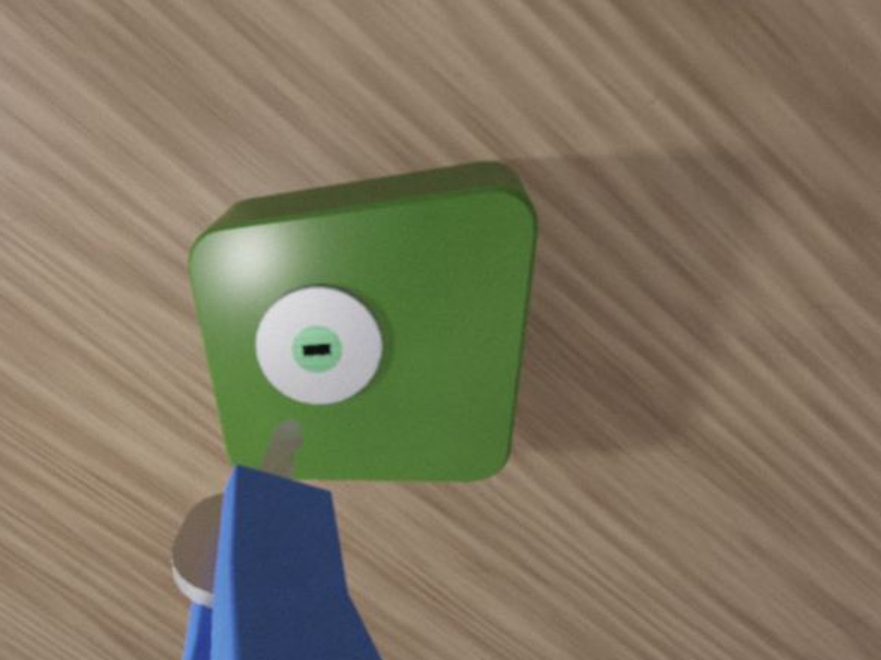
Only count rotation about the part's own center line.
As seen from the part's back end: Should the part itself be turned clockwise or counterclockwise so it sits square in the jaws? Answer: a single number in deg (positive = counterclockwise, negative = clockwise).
-17
